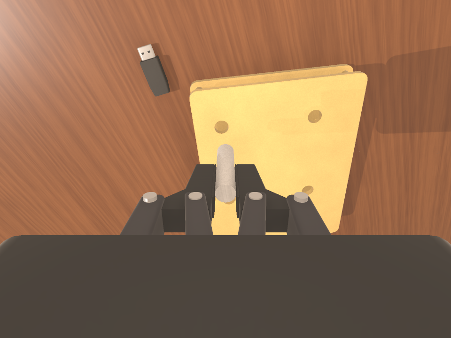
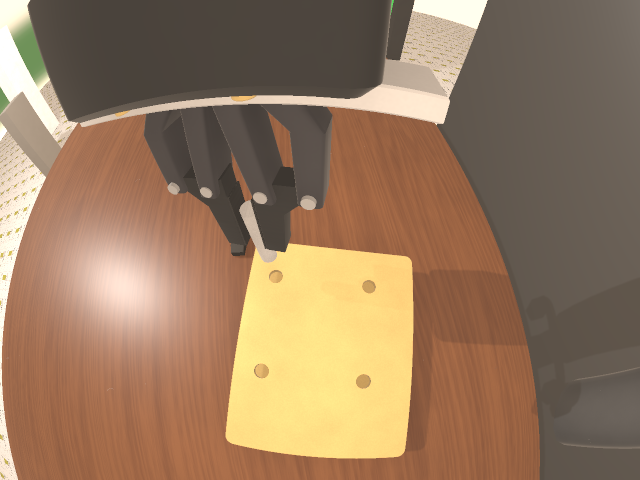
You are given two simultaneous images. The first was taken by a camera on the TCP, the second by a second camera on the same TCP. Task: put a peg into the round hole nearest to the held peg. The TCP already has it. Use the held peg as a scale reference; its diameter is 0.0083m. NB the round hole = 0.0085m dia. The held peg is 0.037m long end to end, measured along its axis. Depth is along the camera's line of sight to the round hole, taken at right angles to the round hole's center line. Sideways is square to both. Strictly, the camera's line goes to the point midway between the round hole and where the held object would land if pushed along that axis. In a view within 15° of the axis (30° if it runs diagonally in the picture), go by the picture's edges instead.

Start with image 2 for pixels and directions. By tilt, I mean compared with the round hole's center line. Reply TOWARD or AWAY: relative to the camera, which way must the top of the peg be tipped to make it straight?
TOWARD

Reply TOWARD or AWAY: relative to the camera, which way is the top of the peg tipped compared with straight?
AWAY

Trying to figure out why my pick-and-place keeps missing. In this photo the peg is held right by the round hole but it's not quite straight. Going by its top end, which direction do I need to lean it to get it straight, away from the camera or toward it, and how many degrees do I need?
Toward the camera, 5°

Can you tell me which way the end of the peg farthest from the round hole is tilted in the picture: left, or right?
Left

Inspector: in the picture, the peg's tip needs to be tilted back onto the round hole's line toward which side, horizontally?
Left

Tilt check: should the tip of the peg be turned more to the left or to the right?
left
